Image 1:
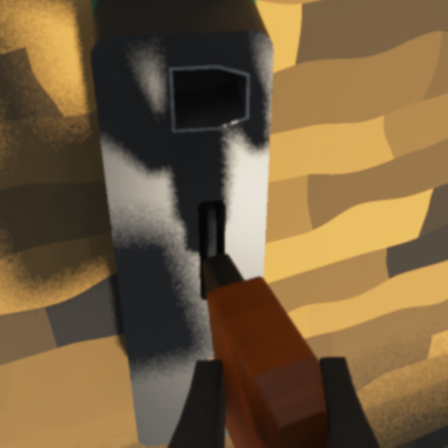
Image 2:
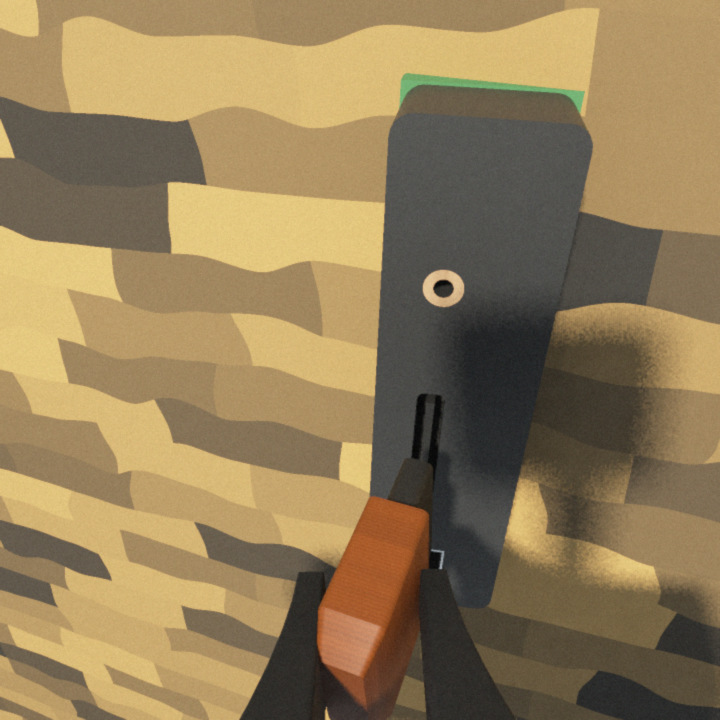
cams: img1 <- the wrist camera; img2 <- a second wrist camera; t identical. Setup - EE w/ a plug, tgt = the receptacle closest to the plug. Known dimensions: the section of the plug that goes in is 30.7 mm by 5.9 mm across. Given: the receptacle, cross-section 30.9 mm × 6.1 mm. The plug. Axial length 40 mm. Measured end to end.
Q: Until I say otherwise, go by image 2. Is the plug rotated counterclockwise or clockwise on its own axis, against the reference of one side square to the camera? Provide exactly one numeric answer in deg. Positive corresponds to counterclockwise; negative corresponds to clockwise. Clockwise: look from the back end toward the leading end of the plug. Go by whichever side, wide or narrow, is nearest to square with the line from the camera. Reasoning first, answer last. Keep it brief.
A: Across its leading end, its midline runs from (405, 504) to (432, 511)
Square to the camera, that would run from (405, 502) to (432, 513)
So it's rolled about 13° counterclockwise
Answer: 13

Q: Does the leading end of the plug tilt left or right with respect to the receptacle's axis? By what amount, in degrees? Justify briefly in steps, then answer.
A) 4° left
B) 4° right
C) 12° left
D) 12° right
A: Leading end at (418, 507)
30 mm back along its center line: (367, 642)
If it were straight, that would be at (404, 638)
The difference has a component of 37.1 px left
At about 5.87 px/mm, that's 37.1 / 5.87 = 6.3 mm
Its back end leans asin(6.3 / 30) = 12° that way, so its leading end points right
Answer: D

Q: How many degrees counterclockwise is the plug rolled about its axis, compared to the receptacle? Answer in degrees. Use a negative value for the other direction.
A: 3

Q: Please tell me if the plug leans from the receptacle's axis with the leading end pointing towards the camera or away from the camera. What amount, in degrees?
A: Towards, 9°

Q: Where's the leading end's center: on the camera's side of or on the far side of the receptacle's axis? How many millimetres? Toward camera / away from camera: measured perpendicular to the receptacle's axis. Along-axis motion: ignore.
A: 0.0 mm

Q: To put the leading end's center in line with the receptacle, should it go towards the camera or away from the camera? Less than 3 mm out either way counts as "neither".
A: neither
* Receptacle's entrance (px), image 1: (212, 253)
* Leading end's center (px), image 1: (222, 314)
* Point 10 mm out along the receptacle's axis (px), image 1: (217, 284)
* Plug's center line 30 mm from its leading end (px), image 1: (279, 421)
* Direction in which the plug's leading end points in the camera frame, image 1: [-0.37, -0.40, 0.84]
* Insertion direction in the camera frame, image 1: [-0.17, -0.56, 0.81]
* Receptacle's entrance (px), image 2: (425, 448)
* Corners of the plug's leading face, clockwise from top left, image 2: (403, 455), (433, 462), (431, 553), (406, 546)
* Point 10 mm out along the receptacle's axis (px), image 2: (422, 478)
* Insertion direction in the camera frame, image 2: [0.15, -0.55, 0.82]
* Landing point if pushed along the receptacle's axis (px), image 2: (425, 448)
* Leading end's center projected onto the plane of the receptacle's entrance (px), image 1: (212, 253)

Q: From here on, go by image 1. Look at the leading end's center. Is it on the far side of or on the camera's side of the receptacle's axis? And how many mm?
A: 0.0 mm

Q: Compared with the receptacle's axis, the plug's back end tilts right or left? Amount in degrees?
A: Right, 13°

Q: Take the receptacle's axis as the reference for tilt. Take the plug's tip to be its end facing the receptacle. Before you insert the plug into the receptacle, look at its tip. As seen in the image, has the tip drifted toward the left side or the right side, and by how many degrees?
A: The left side, 13 degrees
